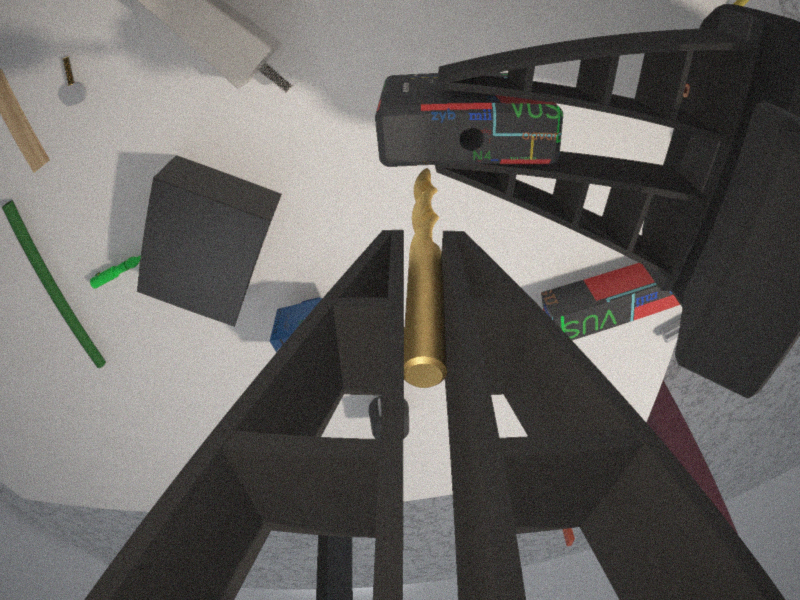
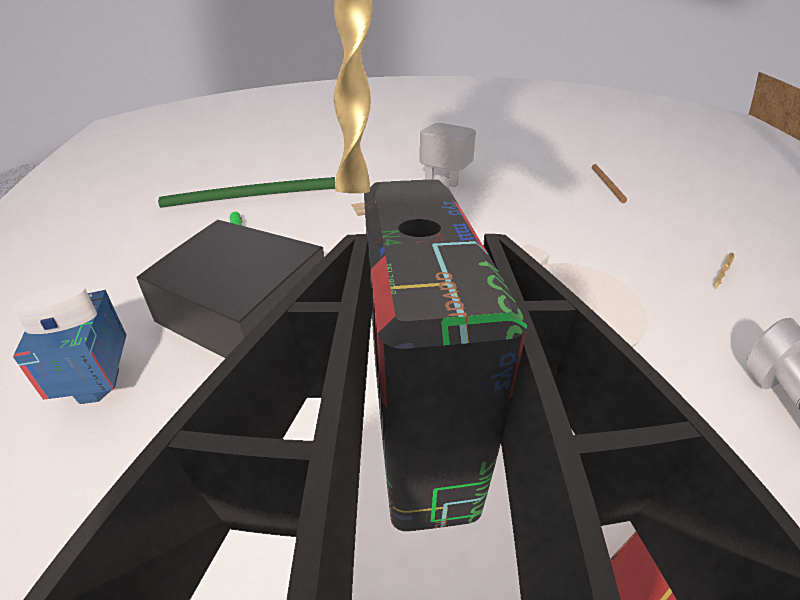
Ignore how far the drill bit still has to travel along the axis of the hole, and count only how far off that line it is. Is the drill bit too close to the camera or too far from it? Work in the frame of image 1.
Too far
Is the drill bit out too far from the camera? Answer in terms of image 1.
Yes
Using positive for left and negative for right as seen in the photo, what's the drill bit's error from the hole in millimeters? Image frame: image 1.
+13 mm
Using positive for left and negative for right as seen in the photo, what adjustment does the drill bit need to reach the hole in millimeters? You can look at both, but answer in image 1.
-13 mm
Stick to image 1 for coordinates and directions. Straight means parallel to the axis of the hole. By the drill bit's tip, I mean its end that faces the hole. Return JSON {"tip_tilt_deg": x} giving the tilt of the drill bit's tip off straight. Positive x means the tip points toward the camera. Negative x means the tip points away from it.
{"tip_tilt_deg": -3}
